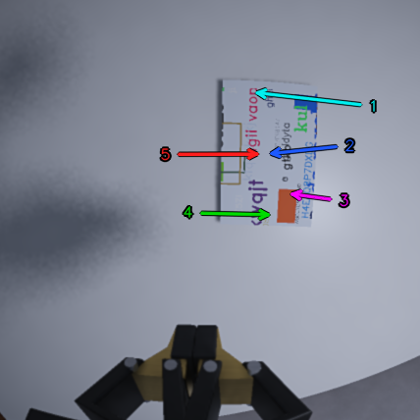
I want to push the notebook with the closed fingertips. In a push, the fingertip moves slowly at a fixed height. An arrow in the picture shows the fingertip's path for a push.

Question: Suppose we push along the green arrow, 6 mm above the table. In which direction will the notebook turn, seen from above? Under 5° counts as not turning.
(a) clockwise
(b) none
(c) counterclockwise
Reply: c

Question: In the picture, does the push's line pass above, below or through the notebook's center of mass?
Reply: Below it

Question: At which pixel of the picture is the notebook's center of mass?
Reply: (268, 153)

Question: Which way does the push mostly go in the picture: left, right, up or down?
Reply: right

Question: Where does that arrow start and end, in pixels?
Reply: From (201, 213) to (267, 214)
